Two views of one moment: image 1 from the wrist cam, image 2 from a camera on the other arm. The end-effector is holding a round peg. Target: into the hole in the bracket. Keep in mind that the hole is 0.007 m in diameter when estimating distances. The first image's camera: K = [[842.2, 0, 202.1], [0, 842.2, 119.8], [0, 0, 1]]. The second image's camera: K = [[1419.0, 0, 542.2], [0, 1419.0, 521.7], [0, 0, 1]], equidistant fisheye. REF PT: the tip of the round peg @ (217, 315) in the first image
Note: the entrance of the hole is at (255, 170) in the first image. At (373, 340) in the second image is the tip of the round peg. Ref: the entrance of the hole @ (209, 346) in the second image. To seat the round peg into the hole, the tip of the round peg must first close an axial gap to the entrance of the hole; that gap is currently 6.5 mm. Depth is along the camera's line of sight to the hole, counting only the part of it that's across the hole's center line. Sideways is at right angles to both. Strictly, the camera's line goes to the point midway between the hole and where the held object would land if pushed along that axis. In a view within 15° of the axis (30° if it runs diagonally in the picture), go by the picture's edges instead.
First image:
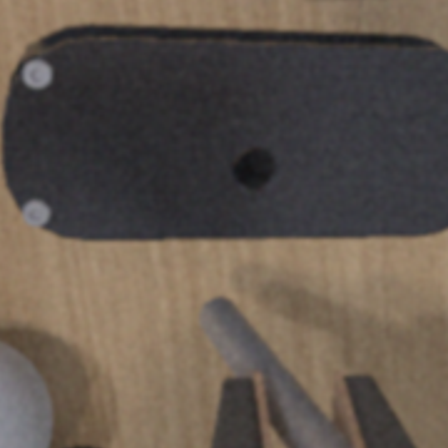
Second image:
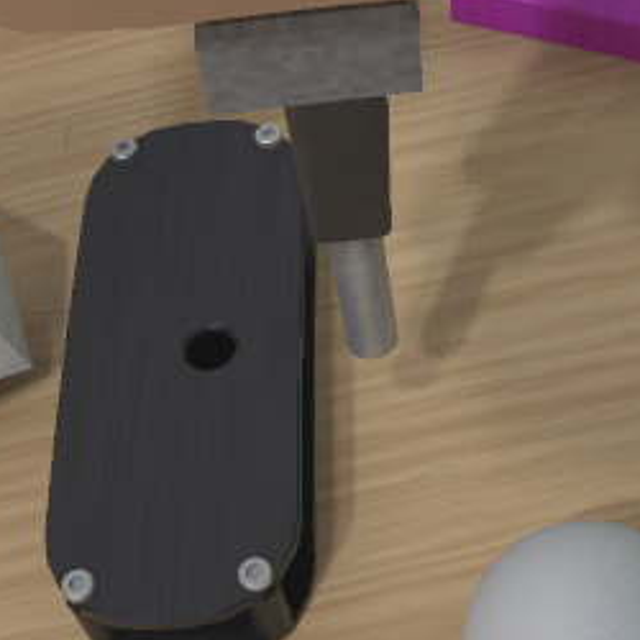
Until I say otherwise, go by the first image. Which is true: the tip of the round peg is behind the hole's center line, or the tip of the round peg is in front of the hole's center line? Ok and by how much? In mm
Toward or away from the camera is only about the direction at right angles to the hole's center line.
Behind, 17 mm
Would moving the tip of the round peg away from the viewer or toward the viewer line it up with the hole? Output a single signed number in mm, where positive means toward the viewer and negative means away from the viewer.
17
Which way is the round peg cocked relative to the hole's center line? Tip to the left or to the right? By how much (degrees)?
Left, 9.0°
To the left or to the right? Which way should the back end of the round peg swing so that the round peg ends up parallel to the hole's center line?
Left
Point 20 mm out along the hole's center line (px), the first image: (287, 216)
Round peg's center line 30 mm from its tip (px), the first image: (296, 418)
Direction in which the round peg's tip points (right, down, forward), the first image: [-0.33, -0.24, 0.91]
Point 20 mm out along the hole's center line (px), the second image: (181, 253)
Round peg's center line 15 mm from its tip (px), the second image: (357, 253)
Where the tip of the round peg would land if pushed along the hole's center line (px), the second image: (377, 369)
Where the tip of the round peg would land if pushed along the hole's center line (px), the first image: (210, 296)
